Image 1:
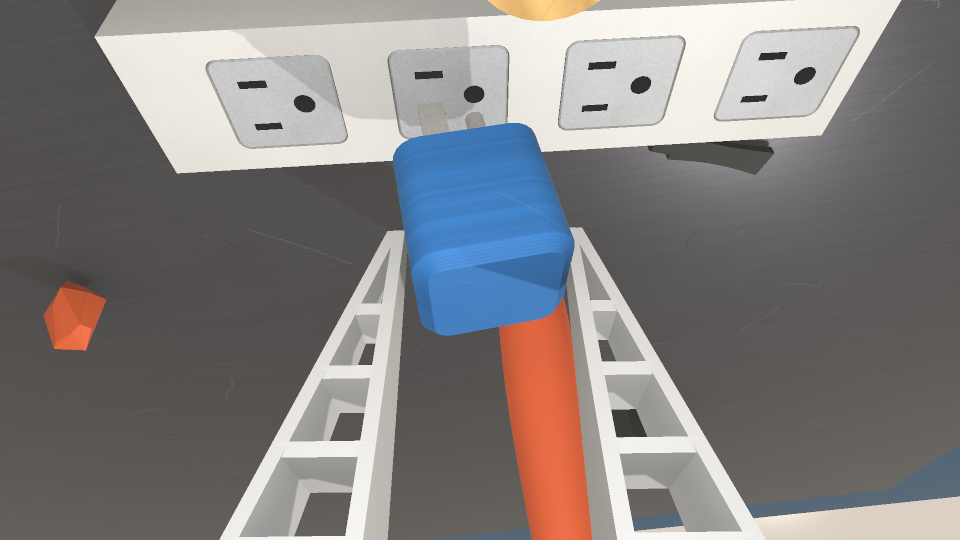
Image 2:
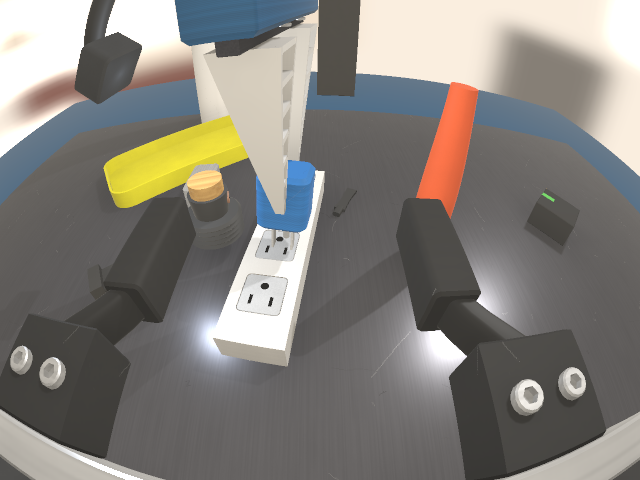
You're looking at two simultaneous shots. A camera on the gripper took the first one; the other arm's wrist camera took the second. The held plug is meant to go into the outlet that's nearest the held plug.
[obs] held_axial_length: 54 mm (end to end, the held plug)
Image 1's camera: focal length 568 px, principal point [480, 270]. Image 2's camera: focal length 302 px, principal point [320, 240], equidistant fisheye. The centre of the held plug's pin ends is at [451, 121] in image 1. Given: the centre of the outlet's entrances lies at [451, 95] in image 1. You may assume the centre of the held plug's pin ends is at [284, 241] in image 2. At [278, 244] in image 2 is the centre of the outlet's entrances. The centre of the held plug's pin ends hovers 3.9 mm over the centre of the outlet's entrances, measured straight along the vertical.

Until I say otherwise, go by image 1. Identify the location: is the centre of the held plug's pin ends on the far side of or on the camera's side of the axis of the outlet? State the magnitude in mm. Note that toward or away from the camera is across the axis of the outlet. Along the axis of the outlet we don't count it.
far side, 4.8 mm
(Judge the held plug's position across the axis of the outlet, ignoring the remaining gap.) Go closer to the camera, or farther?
Closer.
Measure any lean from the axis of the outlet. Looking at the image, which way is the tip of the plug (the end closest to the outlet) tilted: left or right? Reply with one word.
left
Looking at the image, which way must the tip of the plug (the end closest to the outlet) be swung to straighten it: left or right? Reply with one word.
right
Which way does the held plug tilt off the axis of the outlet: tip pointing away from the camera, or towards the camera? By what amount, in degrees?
towards, 3°
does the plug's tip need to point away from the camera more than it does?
yes
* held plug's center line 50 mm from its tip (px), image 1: [492, 281]
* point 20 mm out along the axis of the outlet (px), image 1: [454, 148]
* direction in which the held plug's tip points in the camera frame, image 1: [-0.20, -0.81, 0.55]
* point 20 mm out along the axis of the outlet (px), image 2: [275, 222]
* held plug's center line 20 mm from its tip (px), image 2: [285, 216]
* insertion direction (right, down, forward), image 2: [-0.02, 0.73, 0.68]
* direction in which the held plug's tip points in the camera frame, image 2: [-0.09, 0.81, 0.58]
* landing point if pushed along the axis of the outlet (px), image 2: [284, 245]
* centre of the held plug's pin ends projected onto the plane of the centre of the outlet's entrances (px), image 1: [450, 111]
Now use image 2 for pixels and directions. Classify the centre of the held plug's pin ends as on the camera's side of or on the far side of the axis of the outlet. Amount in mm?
camera's side, 1.7 mm
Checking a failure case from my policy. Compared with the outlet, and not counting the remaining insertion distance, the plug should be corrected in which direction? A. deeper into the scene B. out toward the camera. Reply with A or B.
A
